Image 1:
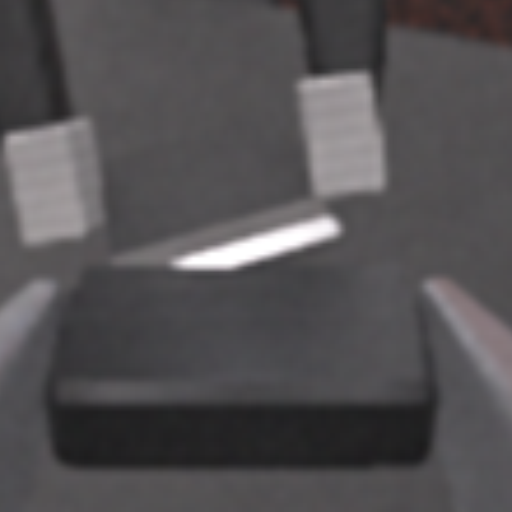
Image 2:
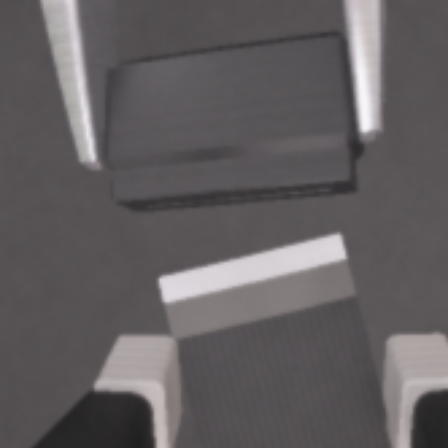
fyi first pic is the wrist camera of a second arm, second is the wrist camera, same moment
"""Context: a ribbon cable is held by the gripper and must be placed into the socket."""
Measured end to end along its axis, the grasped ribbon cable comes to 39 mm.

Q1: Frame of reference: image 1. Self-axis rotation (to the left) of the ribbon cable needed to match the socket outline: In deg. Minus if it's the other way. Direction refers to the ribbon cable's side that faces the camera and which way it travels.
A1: -12
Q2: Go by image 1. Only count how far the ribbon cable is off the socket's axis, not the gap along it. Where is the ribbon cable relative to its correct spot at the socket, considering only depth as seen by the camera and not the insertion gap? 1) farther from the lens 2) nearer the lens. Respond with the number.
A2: 1
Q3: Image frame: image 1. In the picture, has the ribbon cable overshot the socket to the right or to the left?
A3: It has overshot to the left.
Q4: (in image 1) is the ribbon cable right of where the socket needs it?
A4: no
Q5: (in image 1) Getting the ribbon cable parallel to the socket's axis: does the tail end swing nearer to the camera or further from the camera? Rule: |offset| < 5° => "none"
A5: none
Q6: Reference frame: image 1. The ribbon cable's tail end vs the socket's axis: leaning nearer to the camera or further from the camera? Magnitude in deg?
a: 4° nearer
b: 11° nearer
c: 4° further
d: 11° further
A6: c
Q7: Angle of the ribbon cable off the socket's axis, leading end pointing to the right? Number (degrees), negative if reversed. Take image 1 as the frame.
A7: 11
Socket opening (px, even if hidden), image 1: [241, 297]
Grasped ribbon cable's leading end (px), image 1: [230, 268]
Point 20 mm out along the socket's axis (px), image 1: [241, 207]
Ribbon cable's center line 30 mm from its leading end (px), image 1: [194, 164]
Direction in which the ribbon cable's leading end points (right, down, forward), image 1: [0.20, 0.56, -0.81]
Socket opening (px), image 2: [234, 197]
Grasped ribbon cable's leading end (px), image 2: [249, 256]
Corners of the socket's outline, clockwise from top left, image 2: [143, 204], [328, 187], [330, 190], [148, 206]
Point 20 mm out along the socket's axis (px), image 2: [239, 325]
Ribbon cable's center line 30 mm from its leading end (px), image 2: [296, 441]
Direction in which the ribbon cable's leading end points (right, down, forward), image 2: [-0.24, -0.94, 0.23]
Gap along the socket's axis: 9.2 mm
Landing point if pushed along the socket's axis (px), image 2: [247, 199]
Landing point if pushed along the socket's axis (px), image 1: [229, 312]
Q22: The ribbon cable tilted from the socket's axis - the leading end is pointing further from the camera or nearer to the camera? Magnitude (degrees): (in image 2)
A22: Nearer, 1°
